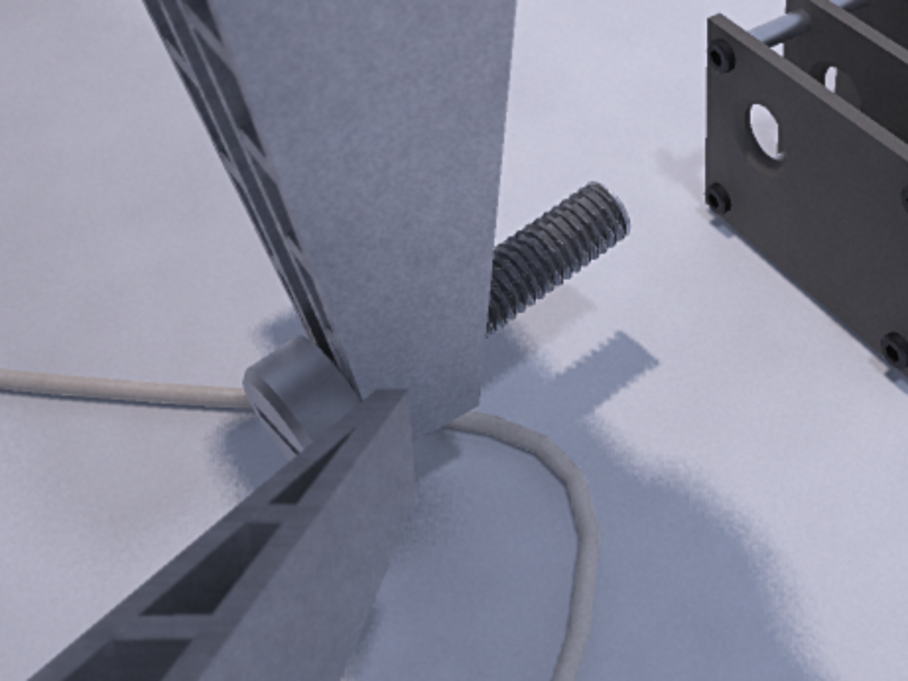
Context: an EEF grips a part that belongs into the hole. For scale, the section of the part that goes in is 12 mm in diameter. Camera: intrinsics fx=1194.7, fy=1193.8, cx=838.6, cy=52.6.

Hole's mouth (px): [758, 137]
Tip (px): [610, 208]
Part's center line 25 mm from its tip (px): [492, 291]
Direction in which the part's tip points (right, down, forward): [0.65, -0.46, 0.60]
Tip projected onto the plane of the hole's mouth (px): [759, 133]
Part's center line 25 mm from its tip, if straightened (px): [480, 272]
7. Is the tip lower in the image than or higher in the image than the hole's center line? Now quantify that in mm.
0.5 mm higher
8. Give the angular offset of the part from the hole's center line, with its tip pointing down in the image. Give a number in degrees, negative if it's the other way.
-8
